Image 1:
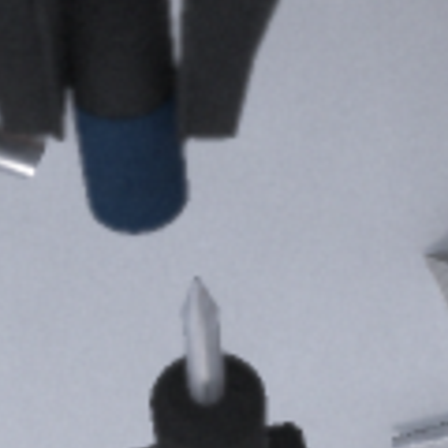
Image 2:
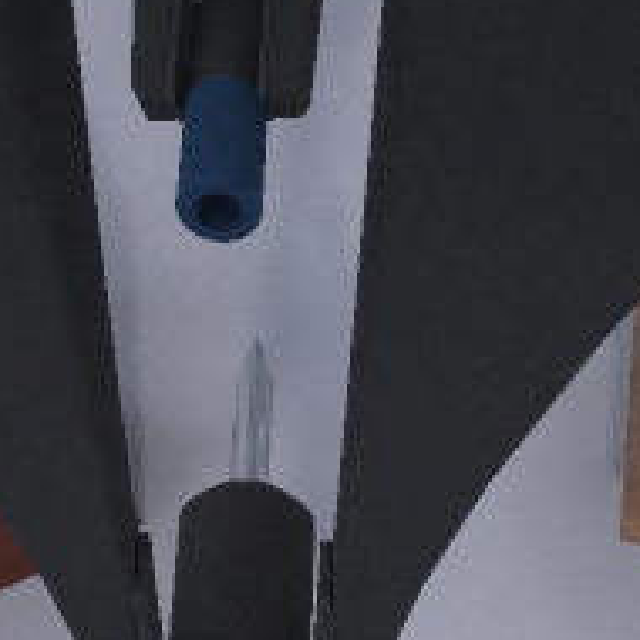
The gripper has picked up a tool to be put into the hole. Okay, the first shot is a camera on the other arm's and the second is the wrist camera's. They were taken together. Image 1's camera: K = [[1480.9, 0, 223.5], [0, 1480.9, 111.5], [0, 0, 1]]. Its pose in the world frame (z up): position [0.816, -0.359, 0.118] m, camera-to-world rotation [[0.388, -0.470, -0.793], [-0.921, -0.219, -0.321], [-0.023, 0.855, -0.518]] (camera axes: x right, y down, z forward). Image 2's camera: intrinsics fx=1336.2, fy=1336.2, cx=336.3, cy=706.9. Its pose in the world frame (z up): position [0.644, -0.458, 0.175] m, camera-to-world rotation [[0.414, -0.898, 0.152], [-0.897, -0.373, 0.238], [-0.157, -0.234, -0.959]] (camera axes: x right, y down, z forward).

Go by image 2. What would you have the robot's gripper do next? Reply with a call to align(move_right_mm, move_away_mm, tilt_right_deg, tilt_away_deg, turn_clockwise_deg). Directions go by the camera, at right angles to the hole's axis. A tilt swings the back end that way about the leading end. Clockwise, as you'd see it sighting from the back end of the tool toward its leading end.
align(-4.7, -1.3, 0, 0, 0)

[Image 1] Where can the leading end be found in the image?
[196, 278]

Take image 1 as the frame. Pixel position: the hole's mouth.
[138, 197]

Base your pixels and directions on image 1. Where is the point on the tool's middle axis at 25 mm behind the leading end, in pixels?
[209, 416]

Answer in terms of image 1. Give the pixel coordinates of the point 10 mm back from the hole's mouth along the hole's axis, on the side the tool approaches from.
[147, 266]

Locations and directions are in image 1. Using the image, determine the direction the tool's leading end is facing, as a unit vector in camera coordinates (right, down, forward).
[-0.04, -0.68, -0.73]

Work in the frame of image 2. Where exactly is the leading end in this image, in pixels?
[257, 340]

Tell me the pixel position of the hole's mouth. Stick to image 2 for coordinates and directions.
[218, 212]

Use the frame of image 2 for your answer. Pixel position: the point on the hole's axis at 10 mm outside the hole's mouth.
[213, 286]

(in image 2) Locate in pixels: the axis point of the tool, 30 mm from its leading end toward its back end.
[242, 602]

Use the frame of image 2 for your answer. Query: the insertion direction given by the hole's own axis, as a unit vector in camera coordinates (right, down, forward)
[0.02, -0.90, 0.43]

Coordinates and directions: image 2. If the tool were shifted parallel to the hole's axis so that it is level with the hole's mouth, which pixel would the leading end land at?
[263, 226]

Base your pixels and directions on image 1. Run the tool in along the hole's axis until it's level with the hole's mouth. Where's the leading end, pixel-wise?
[187, 175]
